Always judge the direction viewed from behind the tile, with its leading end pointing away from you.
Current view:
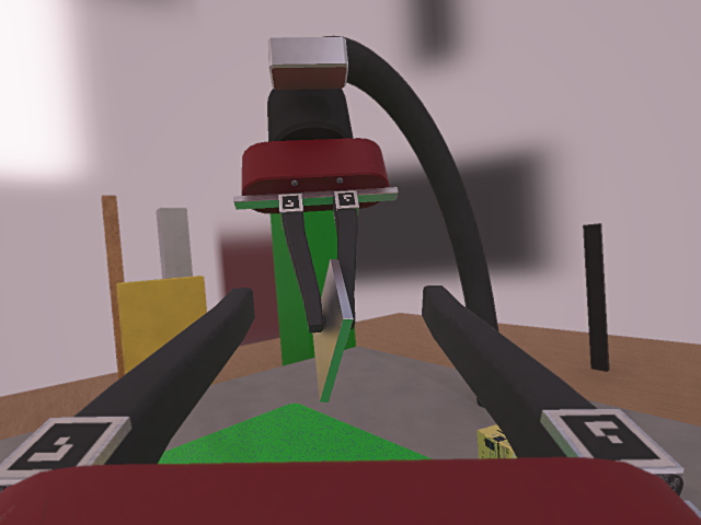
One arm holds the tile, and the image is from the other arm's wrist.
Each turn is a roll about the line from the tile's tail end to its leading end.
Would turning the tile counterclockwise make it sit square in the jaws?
No

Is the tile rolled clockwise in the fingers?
No
